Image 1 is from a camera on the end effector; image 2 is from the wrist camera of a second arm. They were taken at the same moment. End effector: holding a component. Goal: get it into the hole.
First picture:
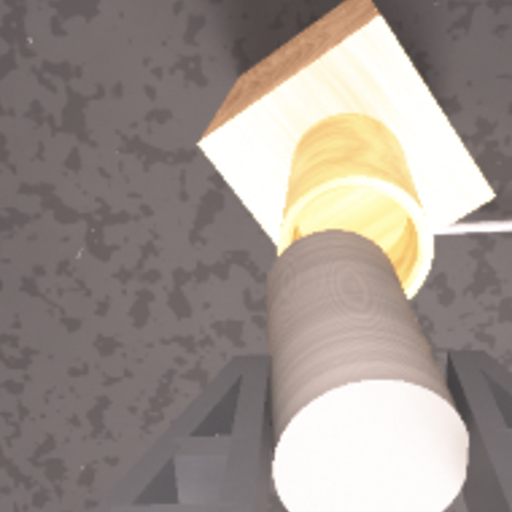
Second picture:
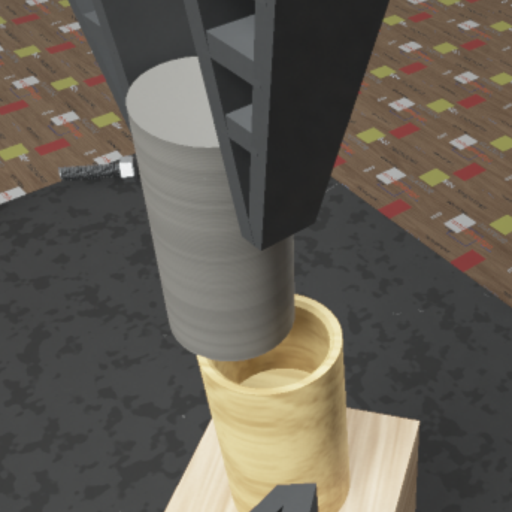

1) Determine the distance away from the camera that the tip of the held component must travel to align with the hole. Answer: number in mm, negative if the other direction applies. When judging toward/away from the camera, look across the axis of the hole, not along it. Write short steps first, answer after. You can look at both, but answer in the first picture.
The first picture: tip at (331, 290), hole at (355, 250)
The second picture: tip at (232, 313), hole at (270, 340)
Let g be the gap along the axis, d the offset away from the first picture's camera, and s the offset to the right in the first picture
s ≈ -4.8 mm
In the first picture it looks 7.2 mm out along the axis: 0.4 g + 0.91 d + 0.04 s = 7.2
In the second picture it looks 6.4 mm out along the axis: 0.71 g - 0.38 d - 0.59 s = 6.4
Solving: g = 7.6 mm, d = 4.8 mm
=> -4.8
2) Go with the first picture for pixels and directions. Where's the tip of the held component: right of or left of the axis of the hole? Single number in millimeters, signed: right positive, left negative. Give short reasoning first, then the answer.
Tip at (331, 290), hole at (355, 250)
Gap along the axis ≈ 7.6 mm
Pushed straight in, it lands at (331, 273)
Its miss has a component of 24.4 px left
Scale that way ≈ 5.08 px/mm
Offset = 24.4 / 5.08 = 4.8 mm
=> -4.8
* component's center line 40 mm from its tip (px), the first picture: (362, 418)
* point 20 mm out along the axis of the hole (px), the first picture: (358, 297)
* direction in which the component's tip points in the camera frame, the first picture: [-0.09, -0.38, 0.92]
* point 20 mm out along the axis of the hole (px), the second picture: (259, 267)
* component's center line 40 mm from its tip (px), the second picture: (215, 150)
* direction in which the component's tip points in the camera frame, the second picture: [-0.11, 0.63, 0.77]
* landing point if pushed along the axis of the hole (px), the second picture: (237, 340)
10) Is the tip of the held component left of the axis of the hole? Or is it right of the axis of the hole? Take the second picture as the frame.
left
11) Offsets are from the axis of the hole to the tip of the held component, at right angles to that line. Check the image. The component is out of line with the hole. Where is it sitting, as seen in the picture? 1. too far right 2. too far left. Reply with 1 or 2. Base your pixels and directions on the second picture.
2
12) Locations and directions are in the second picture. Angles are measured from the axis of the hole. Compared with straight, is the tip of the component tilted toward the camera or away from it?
The tip is tilted 5° away from the camera.
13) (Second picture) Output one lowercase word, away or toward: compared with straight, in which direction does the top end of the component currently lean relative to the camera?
toward
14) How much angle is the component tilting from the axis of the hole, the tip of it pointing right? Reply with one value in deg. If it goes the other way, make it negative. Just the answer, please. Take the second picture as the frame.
-3
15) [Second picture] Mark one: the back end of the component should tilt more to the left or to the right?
left
